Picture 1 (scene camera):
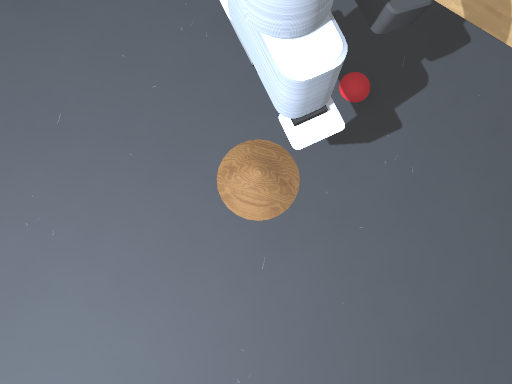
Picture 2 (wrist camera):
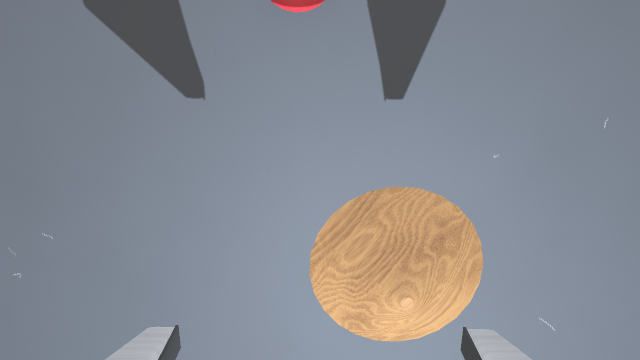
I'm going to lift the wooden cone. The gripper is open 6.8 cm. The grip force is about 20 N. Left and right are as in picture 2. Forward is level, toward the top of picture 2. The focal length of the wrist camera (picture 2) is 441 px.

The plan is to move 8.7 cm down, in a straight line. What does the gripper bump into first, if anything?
The wooden cone

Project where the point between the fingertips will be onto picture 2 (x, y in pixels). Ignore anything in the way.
(321, 207)

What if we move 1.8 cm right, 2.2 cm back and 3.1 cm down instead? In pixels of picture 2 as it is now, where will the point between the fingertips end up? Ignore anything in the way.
(375, 335)

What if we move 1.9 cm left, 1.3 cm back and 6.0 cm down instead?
(272, 265)
